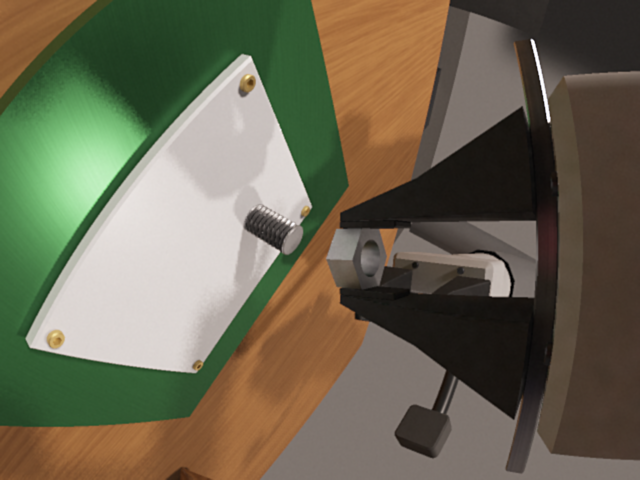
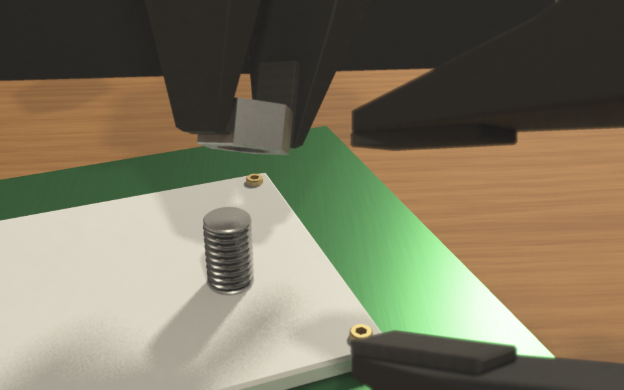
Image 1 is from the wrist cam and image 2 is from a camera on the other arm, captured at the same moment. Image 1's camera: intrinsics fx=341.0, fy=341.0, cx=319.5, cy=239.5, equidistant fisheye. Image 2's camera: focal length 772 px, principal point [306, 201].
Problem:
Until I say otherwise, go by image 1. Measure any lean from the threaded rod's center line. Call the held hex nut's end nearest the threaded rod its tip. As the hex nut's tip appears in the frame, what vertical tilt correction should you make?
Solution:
Tip tilted up
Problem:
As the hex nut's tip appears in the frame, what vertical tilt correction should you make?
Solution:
Tip tilted up
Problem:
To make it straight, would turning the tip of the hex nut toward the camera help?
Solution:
Yes
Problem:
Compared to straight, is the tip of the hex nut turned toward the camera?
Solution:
No
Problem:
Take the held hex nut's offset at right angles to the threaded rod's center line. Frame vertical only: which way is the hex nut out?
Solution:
Toward the top
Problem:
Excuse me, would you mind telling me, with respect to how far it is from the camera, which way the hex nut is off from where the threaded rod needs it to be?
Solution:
Too far from the camera
